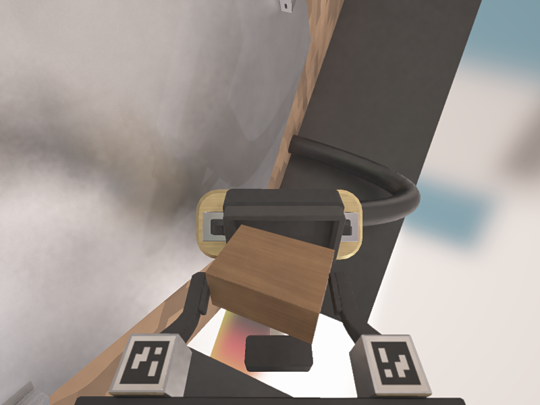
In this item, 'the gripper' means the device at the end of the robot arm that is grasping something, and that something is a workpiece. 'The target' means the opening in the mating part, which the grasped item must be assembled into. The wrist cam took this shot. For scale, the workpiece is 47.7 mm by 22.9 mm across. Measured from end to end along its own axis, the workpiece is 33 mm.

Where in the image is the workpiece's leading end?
[284, 252]

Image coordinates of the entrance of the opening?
[283, 242]

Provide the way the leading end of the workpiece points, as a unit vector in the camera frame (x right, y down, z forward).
[0.37, -0.54, 0.76]

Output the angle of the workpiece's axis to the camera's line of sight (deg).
49°

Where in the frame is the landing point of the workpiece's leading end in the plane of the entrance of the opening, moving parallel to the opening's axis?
[283, 237]

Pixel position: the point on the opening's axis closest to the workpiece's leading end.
[284, 258]

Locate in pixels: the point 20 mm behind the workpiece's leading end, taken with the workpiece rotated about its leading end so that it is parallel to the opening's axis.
[286, 286]

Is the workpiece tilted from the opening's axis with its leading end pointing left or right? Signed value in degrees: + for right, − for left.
21

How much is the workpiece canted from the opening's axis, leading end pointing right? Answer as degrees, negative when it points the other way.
21

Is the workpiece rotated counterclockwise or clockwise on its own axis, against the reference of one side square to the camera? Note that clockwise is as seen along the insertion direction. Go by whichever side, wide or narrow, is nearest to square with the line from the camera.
Counterclockwise

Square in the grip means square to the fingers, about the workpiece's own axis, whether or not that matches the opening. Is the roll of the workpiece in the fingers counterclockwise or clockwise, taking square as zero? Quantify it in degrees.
0°

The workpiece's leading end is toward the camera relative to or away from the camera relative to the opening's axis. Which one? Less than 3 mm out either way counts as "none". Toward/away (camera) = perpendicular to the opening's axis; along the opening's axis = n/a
Toward

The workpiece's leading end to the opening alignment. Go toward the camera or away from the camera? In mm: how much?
Away, 3.9 mm

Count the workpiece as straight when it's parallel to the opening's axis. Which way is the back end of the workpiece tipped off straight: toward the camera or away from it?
The back end is tipped toward the camera.

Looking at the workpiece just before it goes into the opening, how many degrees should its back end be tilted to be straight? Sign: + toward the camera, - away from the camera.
-3°
